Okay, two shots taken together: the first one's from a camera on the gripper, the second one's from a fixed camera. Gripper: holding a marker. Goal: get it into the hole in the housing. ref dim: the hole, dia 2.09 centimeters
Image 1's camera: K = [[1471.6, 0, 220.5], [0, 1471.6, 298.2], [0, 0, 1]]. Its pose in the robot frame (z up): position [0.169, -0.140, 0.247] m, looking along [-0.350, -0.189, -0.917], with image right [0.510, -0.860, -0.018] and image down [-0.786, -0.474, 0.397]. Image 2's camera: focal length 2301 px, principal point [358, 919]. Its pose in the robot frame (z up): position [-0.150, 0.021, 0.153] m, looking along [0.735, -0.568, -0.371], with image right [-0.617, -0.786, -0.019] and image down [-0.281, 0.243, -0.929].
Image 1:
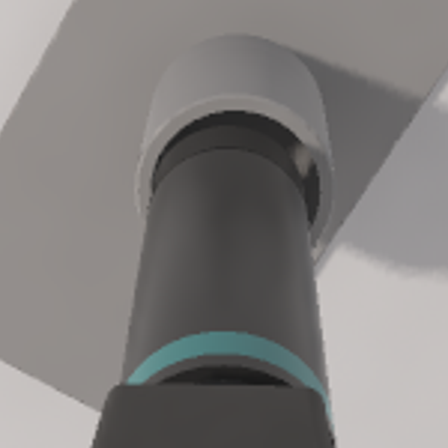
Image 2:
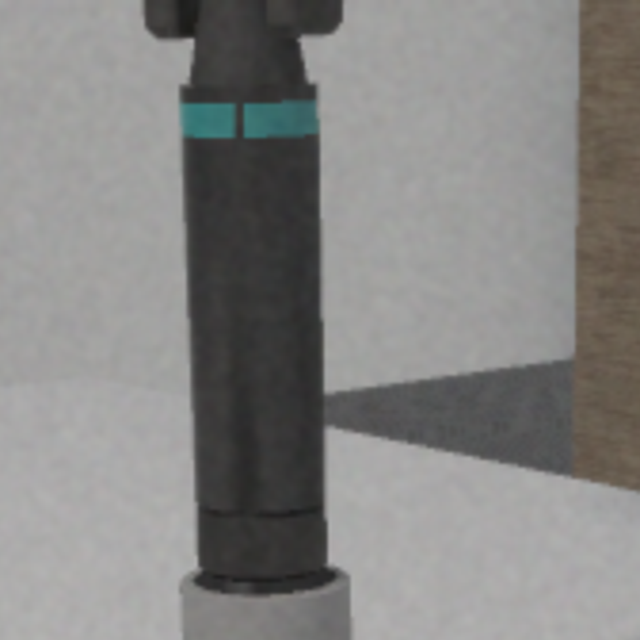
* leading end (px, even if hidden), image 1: [227, 197]
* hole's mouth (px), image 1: [235, 192]
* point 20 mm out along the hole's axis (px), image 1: [233, 252]
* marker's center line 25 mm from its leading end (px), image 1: [226, 276]
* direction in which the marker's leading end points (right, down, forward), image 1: [0.01, -0.40, 0.92]
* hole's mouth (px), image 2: [265, 577]
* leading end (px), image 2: [262, 569]
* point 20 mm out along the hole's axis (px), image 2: [260, 438]
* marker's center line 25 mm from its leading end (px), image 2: [257, 392]
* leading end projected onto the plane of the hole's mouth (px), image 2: [263, 579]
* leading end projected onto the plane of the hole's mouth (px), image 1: [228, 193]

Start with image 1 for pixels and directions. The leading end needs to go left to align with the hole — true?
no

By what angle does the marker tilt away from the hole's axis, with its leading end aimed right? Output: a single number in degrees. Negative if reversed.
0

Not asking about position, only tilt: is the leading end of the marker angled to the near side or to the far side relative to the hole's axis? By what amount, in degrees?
0 degrees
